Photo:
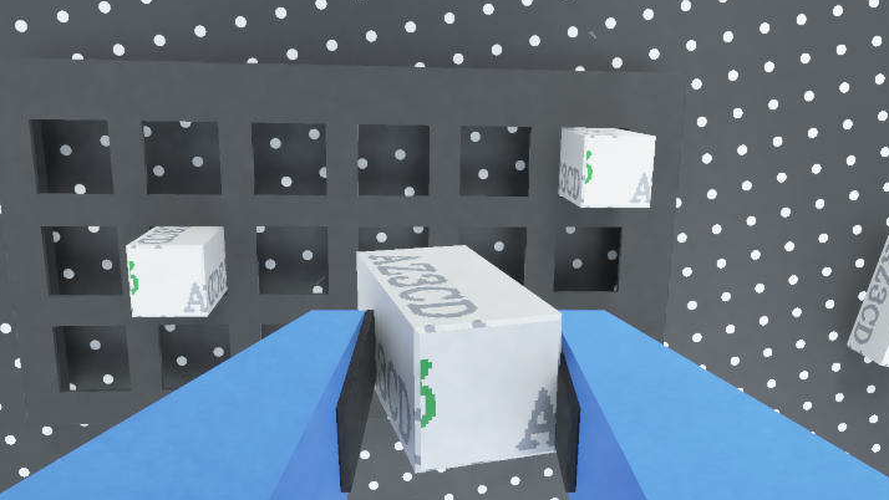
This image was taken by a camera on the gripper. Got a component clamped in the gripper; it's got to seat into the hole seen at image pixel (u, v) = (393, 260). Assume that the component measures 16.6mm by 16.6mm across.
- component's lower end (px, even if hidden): (411, 300)
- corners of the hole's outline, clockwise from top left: (358, 226), (428, 226), (427, 293), (359, 294)
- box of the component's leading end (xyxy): [359, 247, 460, 354]
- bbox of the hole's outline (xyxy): [358, 226, 428, 294]
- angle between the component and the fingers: 17 deg
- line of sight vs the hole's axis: 13 deg
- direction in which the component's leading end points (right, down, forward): [-0.29, -0.24, 0.93]
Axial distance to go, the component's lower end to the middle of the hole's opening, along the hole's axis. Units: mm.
Hard to tell when looking along the axis: roughly 77 to 98 mm. A side view would help.
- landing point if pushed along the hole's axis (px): (398, 213)
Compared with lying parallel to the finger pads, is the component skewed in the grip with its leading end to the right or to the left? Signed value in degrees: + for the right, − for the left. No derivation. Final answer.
-17
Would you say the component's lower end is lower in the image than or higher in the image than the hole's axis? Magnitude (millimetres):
higher, 12.4 mm
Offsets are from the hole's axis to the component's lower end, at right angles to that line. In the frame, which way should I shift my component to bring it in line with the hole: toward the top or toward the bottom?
bottom
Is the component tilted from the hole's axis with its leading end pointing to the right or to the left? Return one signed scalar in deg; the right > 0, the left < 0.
-11
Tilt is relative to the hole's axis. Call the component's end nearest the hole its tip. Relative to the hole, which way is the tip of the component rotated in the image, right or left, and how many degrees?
Left, 11 degrees
